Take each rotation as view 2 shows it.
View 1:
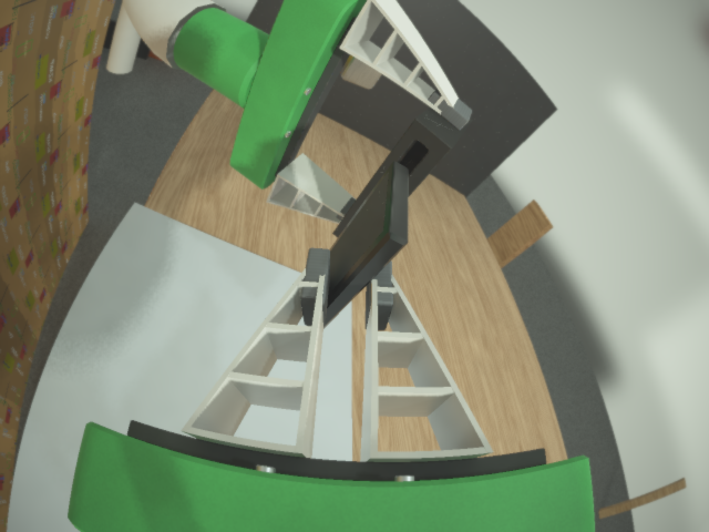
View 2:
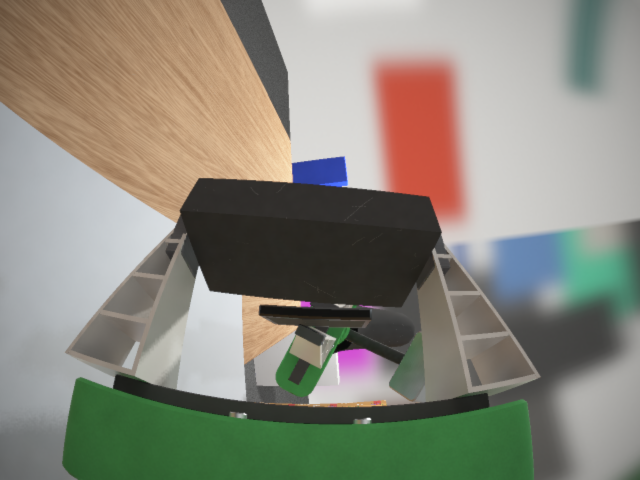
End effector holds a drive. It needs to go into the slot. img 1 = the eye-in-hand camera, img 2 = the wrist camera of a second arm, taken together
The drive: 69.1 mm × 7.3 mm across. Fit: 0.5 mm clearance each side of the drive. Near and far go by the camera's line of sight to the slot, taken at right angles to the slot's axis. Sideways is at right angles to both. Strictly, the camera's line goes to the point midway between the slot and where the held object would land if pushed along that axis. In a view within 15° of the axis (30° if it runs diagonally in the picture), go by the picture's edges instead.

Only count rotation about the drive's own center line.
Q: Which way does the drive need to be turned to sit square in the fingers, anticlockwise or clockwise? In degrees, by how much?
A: 25° clockwise
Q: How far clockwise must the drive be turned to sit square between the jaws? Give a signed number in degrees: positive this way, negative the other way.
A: 25
